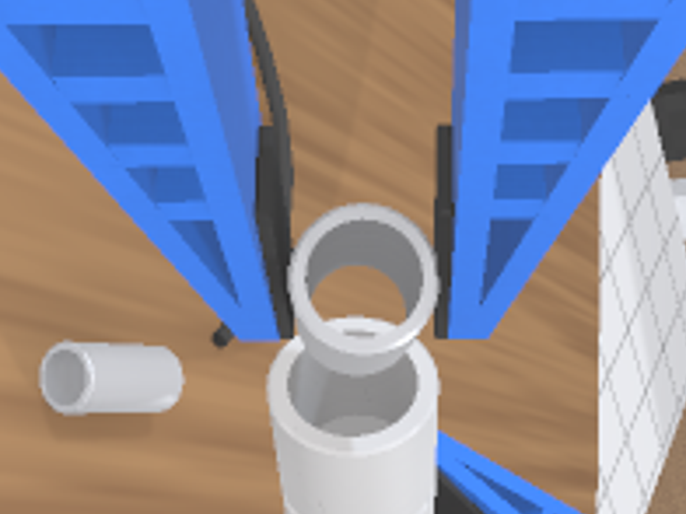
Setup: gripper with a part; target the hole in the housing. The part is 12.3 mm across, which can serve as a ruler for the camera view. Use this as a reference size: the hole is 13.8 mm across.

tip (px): (357, 313)
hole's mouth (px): (352, 382)
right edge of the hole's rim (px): (417, 378)
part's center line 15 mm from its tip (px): (361, 293)
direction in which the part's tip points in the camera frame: [-0.06, -0.01, 1.00]
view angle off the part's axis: 7°
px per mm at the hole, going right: 9.5
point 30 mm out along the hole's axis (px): (340, 178)
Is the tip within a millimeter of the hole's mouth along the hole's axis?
no
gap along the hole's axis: 11 mm
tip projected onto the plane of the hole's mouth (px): (360, 378)
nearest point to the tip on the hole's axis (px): (348, 317)
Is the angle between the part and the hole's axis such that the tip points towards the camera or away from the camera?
away
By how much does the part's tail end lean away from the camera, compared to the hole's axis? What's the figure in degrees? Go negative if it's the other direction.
-32
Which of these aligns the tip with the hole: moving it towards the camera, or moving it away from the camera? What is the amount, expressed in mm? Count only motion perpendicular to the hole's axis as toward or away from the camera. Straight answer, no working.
0 mm
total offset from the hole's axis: 1 mm
